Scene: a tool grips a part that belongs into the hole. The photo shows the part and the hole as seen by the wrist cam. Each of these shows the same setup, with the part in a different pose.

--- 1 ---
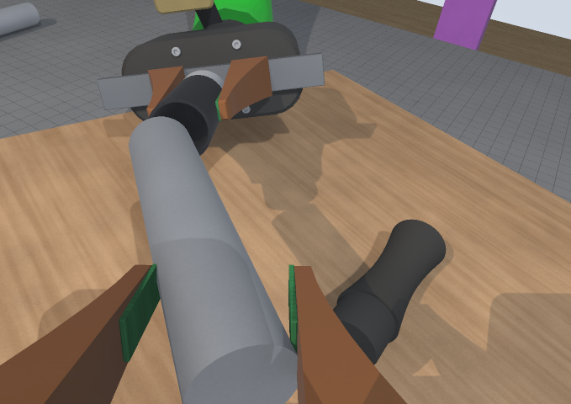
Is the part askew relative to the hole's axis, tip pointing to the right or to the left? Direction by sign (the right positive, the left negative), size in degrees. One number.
-20
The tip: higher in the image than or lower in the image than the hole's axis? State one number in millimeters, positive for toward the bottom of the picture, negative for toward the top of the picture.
-1

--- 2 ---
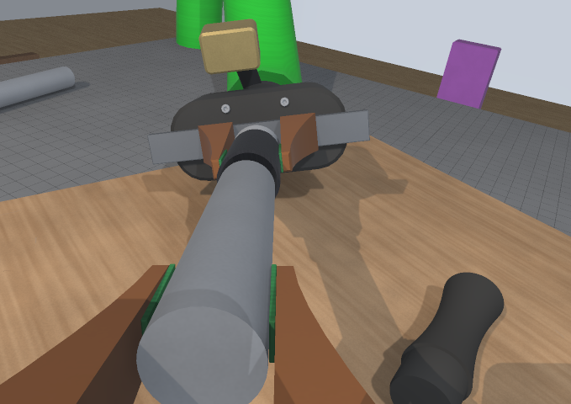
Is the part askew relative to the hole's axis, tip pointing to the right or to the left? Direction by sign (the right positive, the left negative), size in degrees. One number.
0
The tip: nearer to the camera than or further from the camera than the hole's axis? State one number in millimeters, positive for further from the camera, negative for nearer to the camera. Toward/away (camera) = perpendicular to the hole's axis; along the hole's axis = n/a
0

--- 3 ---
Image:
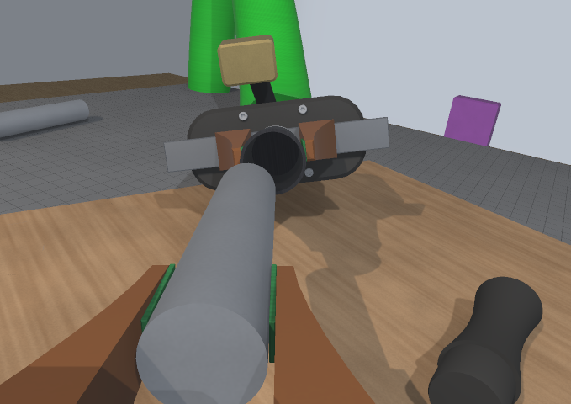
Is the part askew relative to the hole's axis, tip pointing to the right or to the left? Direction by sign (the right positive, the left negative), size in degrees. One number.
0
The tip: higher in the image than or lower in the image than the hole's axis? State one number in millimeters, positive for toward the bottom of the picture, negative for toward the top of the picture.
10

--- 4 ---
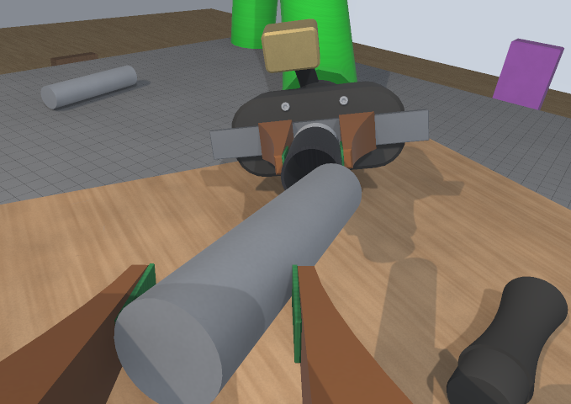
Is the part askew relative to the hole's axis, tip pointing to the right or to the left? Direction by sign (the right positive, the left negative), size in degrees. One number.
16
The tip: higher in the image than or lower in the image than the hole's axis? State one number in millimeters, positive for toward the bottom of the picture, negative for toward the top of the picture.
0
